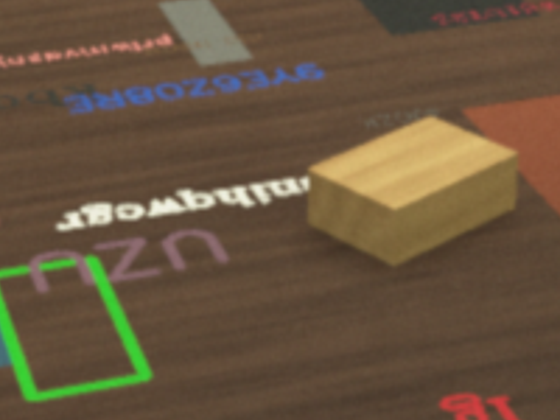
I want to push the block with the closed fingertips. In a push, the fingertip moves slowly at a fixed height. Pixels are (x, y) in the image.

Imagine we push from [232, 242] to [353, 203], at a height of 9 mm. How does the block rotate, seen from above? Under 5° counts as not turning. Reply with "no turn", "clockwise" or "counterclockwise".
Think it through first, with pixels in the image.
In the image, it goes mostly right.
The center of mass is at [413, 188].
The push's line passes through the center of mass.
Pushing right, through the center of mass, slides it with almost no turn.
Answer: no turn
